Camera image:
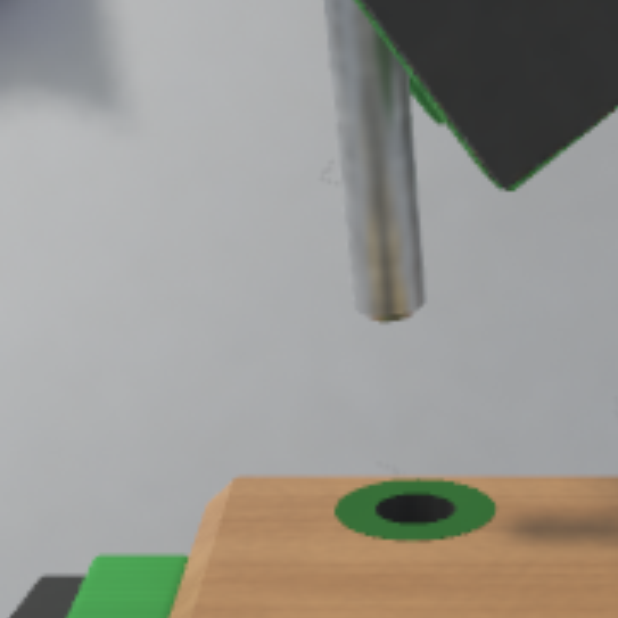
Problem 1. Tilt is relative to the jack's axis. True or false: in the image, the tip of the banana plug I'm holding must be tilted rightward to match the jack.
False
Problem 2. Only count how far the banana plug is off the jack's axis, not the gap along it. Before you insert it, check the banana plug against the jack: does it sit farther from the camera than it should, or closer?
Closer
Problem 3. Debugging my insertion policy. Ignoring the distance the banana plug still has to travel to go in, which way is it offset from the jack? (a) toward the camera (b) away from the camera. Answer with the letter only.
a
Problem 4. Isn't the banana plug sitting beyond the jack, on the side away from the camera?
No
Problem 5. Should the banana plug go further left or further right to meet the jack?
right
